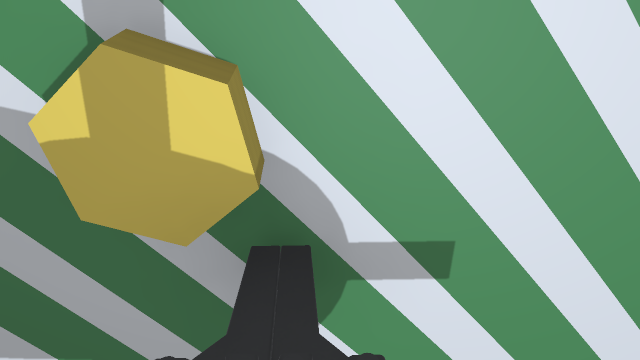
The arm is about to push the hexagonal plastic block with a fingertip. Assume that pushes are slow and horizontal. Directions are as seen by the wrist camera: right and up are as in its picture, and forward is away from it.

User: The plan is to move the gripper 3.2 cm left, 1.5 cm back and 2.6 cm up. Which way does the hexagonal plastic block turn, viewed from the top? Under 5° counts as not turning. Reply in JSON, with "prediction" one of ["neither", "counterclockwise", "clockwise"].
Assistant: {"prediction": "clockwise"}
